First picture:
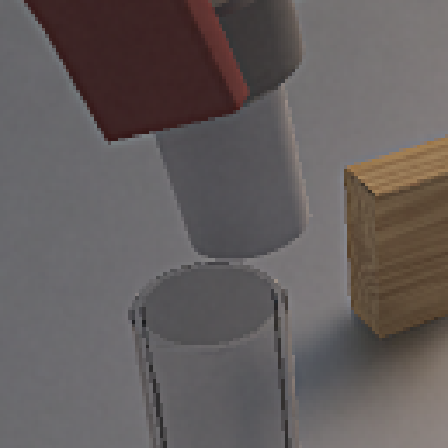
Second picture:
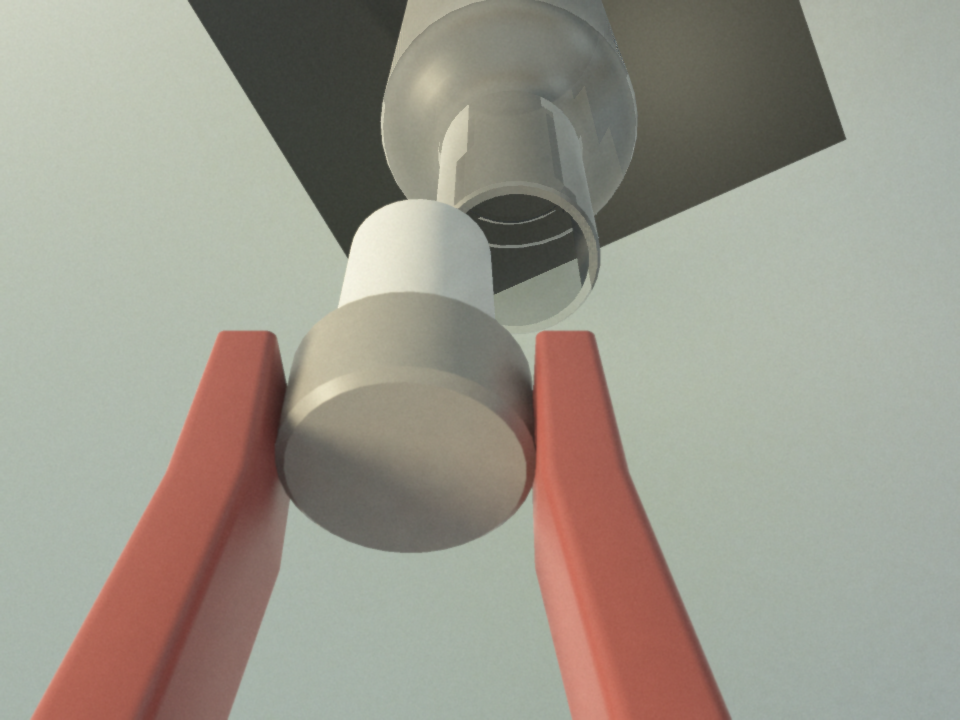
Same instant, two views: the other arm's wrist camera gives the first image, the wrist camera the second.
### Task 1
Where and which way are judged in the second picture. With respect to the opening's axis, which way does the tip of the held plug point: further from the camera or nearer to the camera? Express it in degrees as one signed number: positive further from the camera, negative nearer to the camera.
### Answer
-8.6

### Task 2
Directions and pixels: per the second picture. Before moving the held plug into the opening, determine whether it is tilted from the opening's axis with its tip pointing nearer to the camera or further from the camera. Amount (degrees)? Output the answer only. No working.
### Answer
nearer, 8.6 degrees

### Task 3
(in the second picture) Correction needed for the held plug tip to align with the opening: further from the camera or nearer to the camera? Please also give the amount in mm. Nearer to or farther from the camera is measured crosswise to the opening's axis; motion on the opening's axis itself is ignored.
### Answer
further, 2.5 mm

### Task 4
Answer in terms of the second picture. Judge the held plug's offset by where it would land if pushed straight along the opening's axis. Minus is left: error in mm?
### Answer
-11.4 mm

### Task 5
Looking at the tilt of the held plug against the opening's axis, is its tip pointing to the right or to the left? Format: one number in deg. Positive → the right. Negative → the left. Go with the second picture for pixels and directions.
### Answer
-0.5
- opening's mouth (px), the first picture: x=209, y=304
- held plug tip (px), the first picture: x=249, y=226
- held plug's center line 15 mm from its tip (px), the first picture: x=223, y=127
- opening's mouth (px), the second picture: x=516, y=262
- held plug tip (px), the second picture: x=420, y=259
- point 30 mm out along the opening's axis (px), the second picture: x=522, y=394
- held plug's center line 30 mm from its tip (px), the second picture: x=408, y=435
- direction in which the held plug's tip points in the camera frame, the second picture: [0.00, -0.64, 0.76]
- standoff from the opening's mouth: 5.3 mm
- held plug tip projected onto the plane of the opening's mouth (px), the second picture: x=423, y=240
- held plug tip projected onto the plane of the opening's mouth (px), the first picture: x=253, y=259

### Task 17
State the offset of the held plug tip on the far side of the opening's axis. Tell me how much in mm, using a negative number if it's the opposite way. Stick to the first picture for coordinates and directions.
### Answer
9.7
